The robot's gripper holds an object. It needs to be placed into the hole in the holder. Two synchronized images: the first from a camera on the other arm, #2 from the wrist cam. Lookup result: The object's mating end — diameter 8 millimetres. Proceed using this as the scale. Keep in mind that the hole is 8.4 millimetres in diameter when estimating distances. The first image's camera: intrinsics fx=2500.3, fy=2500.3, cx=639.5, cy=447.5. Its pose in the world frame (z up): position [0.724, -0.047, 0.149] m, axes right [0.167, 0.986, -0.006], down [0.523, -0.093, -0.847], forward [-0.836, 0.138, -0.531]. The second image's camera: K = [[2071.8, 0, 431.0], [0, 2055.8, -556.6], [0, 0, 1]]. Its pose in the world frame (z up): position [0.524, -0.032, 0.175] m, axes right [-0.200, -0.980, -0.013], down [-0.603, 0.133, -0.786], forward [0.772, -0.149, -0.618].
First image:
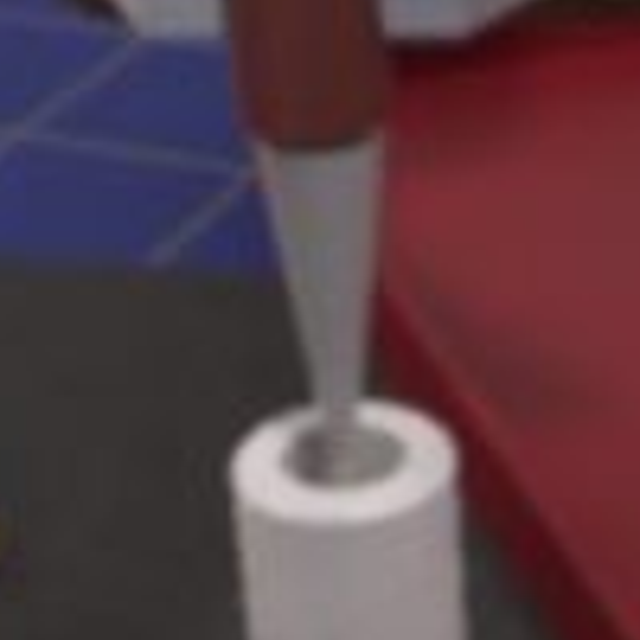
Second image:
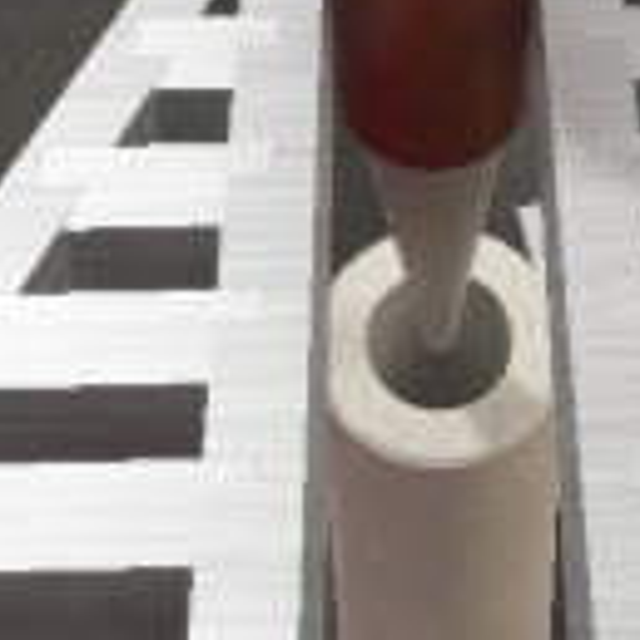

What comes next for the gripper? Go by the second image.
It's lined up and straight, so slide it straight in.
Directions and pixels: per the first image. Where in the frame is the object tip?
[343, 452]
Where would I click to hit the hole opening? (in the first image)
[343, 456]
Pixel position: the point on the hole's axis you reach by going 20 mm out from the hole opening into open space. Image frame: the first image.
[321, 180]
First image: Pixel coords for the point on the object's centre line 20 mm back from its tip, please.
[321, 176]
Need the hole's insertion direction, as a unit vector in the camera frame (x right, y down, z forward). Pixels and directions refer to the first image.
[0.01, 0.85, 0.53]
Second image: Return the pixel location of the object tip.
[439, 339]
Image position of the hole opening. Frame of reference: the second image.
[439, 338]
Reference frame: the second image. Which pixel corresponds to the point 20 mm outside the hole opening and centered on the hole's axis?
[435, 136]
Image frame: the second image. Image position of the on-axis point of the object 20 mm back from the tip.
[434, 138]
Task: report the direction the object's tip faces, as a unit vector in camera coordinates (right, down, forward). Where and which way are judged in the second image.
[0.01, 0.79, 0.62]
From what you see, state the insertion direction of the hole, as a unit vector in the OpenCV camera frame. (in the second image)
[0.01, 0.79, 0.62]
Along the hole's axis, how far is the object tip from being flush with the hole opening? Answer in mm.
0.2 mm
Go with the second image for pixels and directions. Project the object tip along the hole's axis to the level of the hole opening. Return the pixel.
[439, 341]
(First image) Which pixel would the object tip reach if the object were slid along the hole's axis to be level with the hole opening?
[343, 454]
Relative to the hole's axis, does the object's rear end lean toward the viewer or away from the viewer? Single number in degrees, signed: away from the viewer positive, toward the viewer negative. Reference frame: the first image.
0
